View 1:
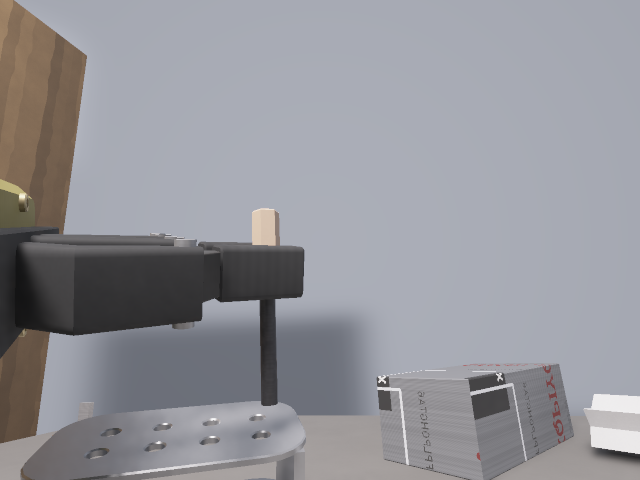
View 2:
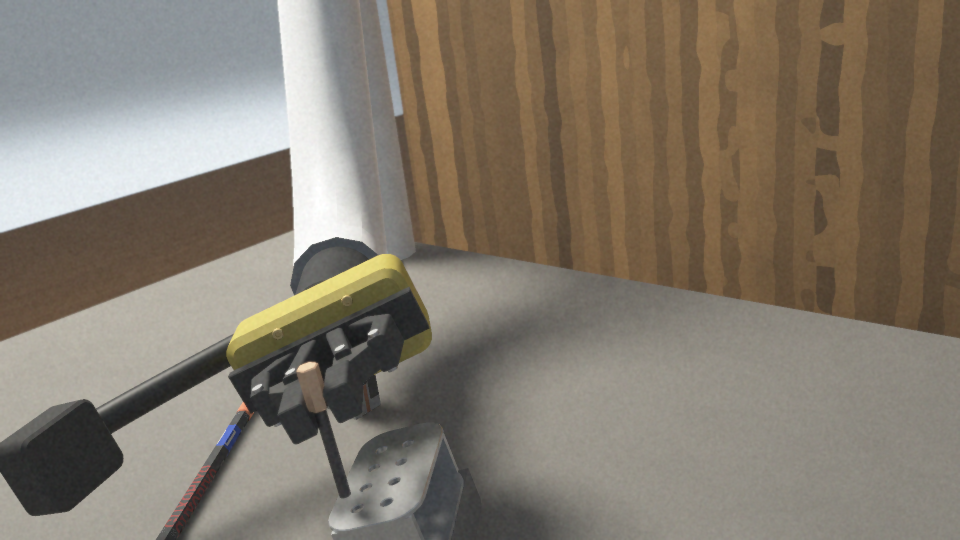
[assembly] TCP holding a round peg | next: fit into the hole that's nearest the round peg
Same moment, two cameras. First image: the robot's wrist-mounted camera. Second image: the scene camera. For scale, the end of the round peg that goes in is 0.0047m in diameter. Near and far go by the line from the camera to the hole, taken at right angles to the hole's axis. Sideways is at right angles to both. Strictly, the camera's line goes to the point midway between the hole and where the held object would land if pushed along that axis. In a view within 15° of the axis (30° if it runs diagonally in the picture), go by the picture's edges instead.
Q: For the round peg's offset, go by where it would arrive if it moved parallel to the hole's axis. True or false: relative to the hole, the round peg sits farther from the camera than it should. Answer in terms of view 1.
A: False
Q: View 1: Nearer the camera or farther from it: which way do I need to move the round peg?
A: Farther from it.
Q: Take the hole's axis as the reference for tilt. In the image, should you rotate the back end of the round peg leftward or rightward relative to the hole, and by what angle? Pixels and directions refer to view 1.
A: Rightward, 1.6°
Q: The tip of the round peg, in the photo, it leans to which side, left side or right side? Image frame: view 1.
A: right
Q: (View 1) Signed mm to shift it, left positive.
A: 2.4 mm
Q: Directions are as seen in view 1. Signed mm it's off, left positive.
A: -2.4 mm
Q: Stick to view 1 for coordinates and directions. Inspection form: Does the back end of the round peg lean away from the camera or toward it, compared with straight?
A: The back end leans 7.2° away from the camera.
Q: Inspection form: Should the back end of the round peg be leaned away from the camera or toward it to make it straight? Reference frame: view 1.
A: The back end should be leaned 7.2° toward the camera.
